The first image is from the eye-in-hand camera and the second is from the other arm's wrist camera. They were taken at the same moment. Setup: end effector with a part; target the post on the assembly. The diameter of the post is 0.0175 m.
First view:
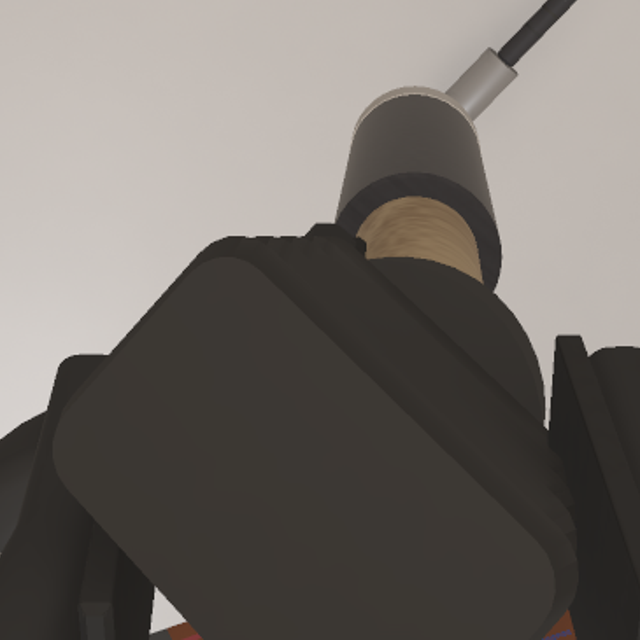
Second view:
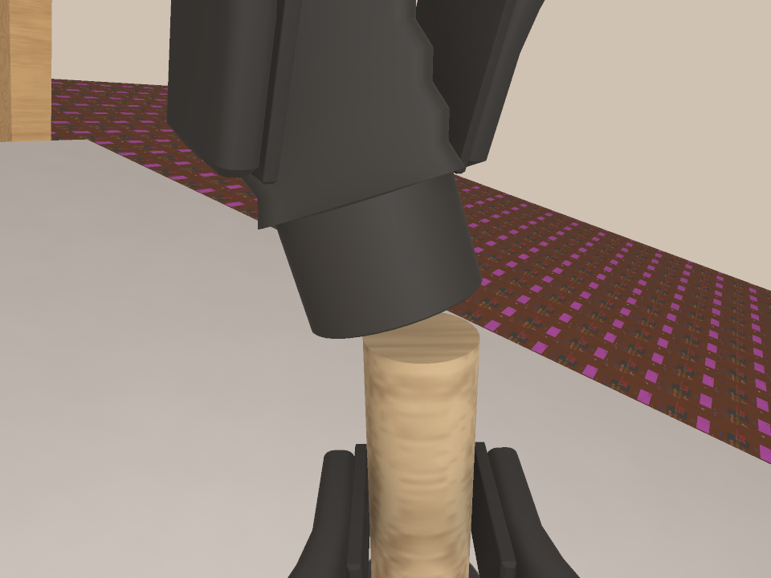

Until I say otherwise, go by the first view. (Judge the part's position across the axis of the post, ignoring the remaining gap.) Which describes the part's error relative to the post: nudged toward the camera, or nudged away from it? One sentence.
It's nudged toward the camera.
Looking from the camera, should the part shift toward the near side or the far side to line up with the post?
Far side
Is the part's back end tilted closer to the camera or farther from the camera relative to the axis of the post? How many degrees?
Closer, 17 degrees
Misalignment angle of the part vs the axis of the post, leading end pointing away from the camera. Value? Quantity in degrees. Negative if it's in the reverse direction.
17
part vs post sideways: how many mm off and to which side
1.2 mm, left
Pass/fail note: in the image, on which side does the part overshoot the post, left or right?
Left
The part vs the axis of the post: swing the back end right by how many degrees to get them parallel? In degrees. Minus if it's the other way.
7
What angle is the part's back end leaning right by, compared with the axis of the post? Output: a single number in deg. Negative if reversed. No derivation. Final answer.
-7
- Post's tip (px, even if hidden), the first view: [415, 421]
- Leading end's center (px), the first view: [403, 398]
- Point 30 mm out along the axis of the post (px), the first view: [415, 596]
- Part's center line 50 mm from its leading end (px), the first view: [298, 506]
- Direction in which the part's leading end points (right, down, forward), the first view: [0.20, 0.18, 0.96]
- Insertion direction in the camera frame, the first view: [0.09, -0.11, 0.99]
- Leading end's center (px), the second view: [396, 302]
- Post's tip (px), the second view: [420, 334]
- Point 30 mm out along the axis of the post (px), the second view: [422, 128]
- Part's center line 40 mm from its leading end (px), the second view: [312, 30]
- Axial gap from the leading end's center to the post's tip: 4.2 mm
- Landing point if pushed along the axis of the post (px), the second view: [396, 327]
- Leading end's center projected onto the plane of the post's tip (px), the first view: [403, 380]
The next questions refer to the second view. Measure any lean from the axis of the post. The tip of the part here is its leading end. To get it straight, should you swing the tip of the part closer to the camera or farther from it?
farther
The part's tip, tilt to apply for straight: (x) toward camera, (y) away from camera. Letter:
y
